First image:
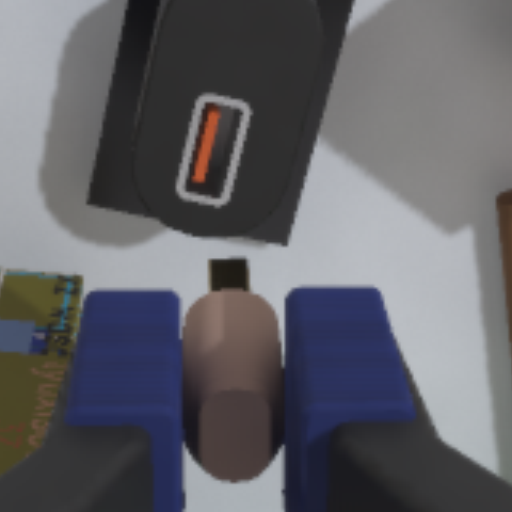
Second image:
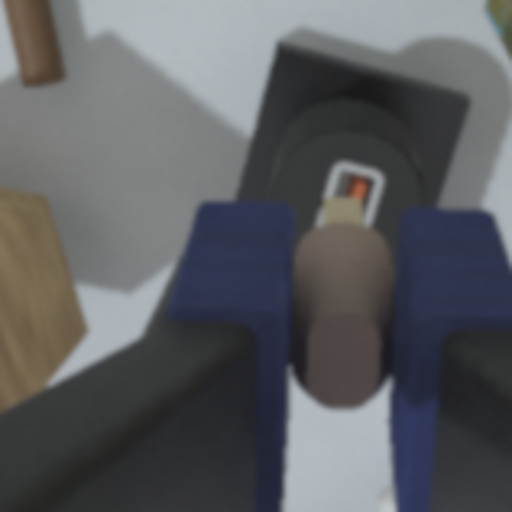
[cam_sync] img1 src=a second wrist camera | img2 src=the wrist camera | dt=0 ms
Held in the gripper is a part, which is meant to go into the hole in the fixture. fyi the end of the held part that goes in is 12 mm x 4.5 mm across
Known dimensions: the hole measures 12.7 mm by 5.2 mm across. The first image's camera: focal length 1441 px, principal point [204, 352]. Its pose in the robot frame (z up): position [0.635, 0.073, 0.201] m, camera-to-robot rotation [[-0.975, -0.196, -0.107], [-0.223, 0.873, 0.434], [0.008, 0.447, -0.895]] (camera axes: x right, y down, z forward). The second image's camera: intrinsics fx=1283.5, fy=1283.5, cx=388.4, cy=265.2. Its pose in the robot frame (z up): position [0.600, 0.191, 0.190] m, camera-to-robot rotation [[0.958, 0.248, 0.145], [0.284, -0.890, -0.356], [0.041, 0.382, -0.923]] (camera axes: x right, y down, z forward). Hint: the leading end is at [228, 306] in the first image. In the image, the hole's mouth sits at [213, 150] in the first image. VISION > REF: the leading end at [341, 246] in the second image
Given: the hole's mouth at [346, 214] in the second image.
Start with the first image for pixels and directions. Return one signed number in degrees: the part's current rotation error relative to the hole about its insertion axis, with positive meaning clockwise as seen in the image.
-14
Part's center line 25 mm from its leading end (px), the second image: [342, 340]
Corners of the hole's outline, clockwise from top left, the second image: [340, 168], [376, 178], [351, 259], [316, 250]
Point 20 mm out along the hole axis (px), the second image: [348, 269]
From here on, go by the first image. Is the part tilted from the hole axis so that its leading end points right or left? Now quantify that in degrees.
0°
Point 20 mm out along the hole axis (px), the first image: [215, 204]
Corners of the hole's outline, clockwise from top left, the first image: [204, 100], [243, 109], [221, 199], [183, 191]
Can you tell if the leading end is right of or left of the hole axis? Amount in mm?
Right, 0.9 mm
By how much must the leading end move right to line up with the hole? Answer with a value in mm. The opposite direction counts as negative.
-0.9
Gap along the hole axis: 31.8 mm
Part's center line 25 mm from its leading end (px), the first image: [234, 412]
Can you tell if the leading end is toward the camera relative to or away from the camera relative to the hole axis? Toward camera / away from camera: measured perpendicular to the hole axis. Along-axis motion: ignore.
Away
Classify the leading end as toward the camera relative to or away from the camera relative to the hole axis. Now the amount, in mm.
Away, 7.9 mm
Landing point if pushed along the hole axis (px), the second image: [339, 161]
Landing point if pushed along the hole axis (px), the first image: [222, 206]
